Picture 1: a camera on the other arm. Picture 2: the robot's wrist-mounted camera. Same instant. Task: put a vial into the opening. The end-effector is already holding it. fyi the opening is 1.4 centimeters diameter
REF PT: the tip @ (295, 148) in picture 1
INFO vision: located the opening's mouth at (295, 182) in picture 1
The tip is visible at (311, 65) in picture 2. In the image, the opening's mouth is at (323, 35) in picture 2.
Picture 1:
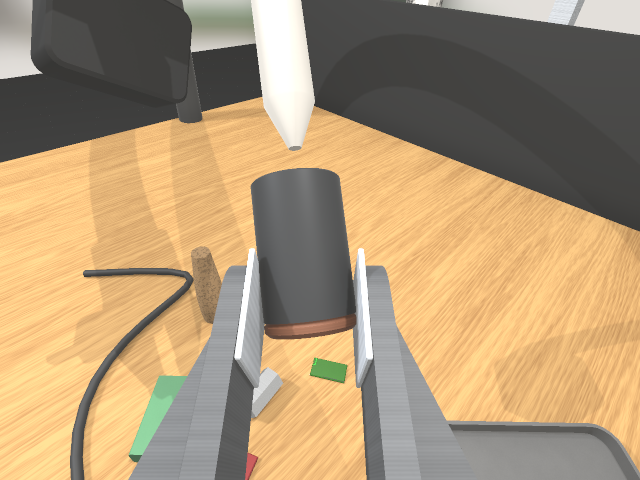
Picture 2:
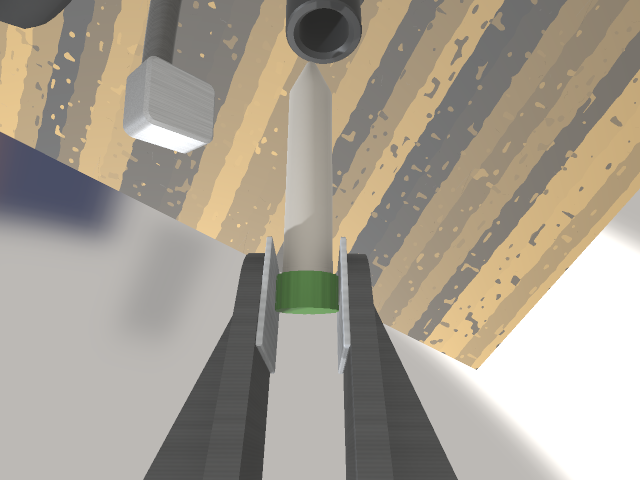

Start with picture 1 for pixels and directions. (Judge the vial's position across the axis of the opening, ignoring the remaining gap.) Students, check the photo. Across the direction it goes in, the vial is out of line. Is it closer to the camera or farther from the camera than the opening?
Closer
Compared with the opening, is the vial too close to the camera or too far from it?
Too close
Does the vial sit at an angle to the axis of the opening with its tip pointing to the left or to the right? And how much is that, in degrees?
1 degree right
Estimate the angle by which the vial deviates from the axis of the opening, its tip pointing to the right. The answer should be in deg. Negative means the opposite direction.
+1
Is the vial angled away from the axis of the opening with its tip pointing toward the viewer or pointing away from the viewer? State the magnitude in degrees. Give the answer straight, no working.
1 degree away
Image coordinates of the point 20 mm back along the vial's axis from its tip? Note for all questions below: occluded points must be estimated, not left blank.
(284, 63)
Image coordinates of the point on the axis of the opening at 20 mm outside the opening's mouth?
(286, 102)
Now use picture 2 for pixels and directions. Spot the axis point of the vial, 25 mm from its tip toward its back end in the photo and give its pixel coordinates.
(309, 143)
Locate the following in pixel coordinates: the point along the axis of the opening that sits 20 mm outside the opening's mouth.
(324, 96)
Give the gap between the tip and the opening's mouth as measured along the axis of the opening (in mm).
6.0
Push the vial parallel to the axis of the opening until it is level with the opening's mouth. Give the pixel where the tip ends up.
(311, 48)
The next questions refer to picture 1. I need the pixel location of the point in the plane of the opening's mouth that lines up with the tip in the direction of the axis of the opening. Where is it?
(298, 174)
